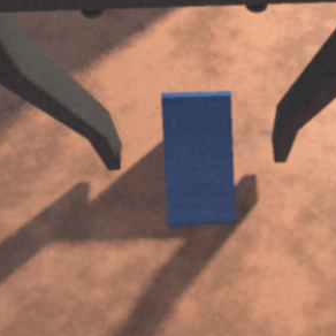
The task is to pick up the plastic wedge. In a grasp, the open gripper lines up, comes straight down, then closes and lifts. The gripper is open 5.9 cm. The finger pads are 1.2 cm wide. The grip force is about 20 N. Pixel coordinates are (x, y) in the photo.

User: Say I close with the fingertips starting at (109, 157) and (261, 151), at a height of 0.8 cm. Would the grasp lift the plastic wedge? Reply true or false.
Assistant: true
